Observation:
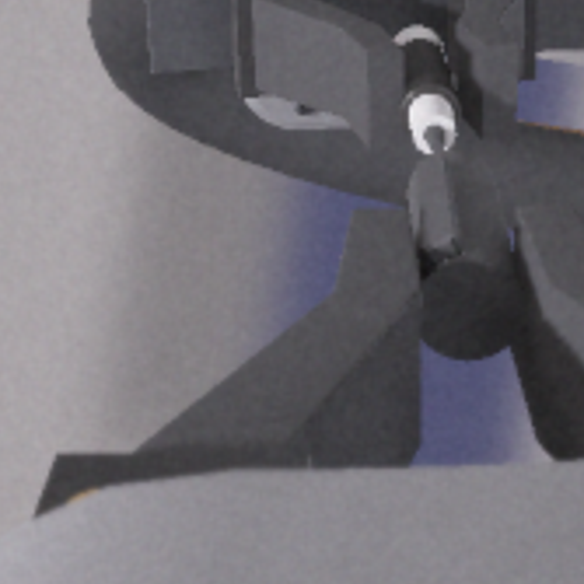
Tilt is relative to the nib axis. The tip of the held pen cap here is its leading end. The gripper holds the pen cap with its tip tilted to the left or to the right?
The tip is tilted to the right.
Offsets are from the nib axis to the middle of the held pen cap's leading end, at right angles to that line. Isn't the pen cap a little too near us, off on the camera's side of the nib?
Yes
